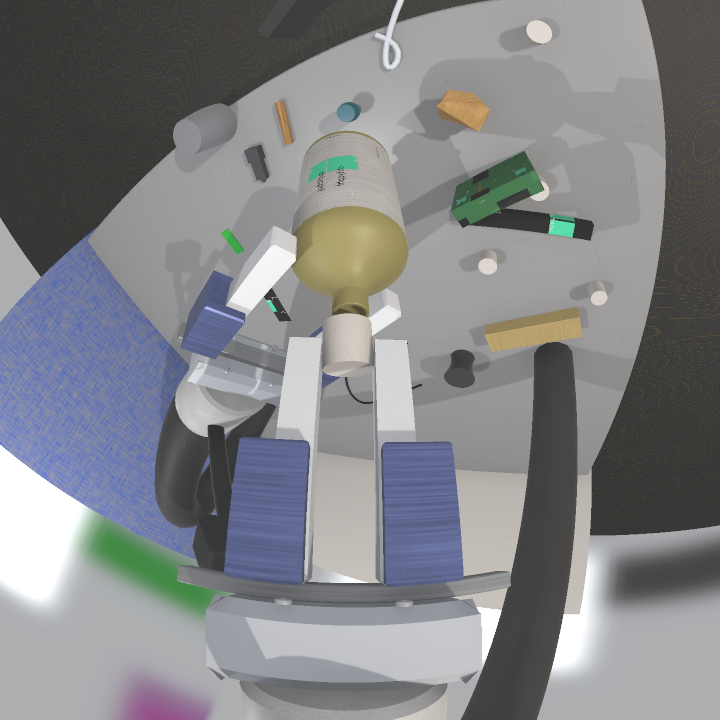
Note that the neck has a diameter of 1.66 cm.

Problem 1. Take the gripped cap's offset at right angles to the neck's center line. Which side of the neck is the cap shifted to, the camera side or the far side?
The far side, 3 mm.
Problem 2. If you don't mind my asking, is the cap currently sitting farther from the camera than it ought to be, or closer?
farther
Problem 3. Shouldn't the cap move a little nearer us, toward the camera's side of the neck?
Yes
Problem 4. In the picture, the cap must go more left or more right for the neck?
More right
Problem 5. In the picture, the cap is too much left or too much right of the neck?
Too much left
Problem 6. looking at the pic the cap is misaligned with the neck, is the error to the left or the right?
to the left
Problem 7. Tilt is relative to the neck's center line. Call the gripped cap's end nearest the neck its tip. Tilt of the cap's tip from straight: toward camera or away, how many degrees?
Toward, 7°
